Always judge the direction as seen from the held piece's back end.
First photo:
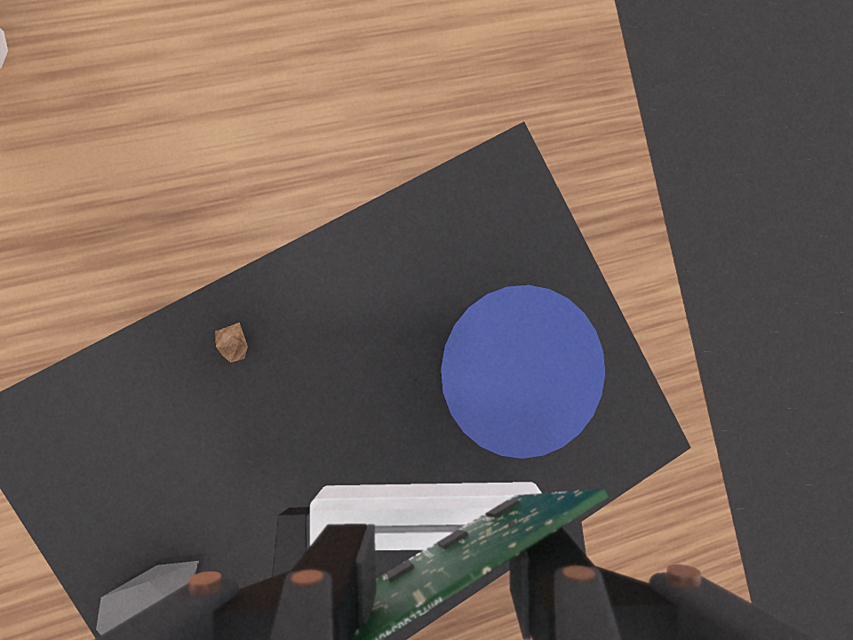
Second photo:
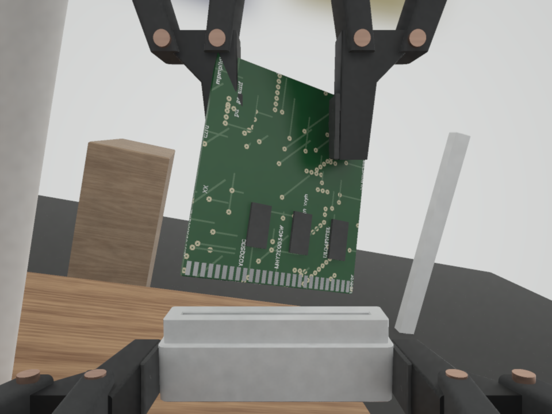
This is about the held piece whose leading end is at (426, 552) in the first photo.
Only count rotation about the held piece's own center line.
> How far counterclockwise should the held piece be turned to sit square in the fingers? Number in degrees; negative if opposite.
-28
